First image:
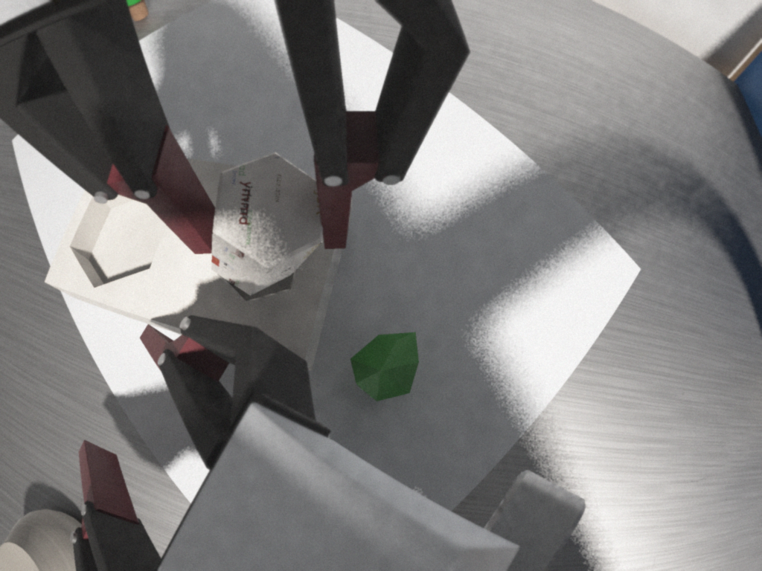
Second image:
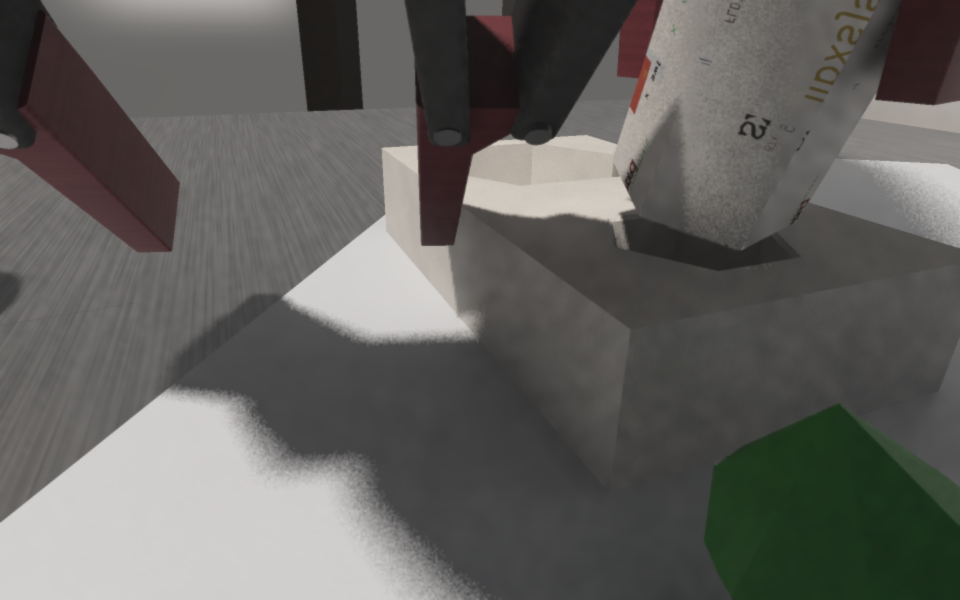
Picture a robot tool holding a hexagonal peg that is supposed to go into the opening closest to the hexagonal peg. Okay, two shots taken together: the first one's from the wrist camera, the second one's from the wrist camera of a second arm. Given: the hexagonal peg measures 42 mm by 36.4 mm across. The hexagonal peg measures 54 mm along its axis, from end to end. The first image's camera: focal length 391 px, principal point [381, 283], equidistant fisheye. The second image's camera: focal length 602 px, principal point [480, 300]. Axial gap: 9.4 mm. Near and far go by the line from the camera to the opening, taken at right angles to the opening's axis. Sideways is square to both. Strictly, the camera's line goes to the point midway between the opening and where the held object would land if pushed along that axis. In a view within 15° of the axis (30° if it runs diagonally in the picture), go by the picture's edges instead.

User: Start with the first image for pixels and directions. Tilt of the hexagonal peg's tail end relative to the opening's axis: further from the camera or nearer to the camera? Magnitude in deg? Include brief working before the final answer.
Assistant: Lower end at [252, 250]
50 mm back along its center line: [269, 209]
If it were straight, that would be at [221, 192]
The difference has a component of 32.8 px nearer to the camera
At about 2.41 px/mm, that's 32.8 / 2.41 = 13.6 mm
Its tail end leans asin(13.6 / 50) = 16° that way, so its lower end points further from the camera
So: nearer, 16°

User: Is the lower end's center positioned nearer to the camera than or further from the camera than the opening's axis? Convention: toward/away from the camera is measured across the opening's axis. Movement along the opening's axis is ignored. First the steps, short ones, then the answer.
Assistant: The first image: lower end at [252, 250], opening at [258, 258]
The second image: lower end at [699, 194], opening at [696, 235]
Let g be the gap along the axis, d the offset away from the first image's camera, and s the offset to the right in the first image
s ≈ -0.8 mm
In the first image it looks 4.8 mm out along the axis: 0.43 g + 0.9 d = 4.8
In the second image it looks 9.2 mm out along the axis: 0.96 g + 0.3 d - 0.01 s = 9.2
Solving: g = 9.3 mm, d = 0.9 mm
So: further

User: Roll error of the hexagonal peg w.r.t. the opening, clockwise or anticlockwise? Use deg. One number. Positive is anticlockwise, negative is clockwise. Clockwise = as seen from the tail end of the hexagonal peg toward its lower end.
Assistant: 15

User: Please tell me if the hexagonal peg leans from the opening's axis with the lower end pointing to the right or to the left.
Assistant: left
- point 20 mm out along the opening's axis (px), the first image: [249, 241]
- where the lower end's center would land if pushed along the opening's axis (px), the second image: [693, 233]
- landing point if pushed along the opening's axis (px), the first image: [256, 258]
